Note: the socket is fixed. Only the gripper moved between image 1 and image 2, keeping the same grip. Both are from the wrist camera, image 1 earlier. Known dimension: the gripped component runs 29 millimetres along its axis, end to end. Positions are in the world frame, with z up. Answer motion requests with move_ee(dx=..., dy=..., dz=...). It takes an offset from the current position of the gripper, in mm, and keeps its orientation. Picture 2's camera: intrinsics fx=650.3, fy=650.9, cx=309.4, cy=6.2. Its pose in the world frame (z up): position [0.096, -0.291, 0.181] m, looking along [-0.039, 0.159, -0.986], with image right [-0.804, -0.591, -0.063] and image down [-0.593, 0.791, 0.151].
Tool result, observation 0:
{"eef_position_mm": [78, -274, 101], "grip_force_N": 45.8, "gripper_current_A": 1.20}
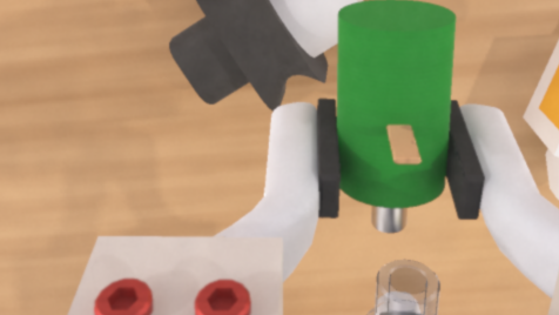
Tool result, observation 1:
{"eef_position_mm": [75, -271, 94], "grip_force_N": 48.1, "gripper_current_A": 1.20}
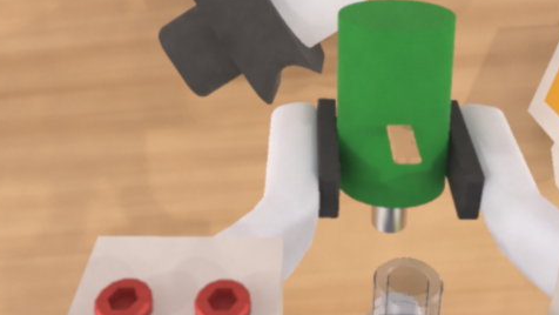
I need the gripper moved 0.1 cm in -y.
move_ee(dx=0, dy=-1, dz=0)

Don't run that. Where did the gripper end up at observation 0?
[78, -274, 101]
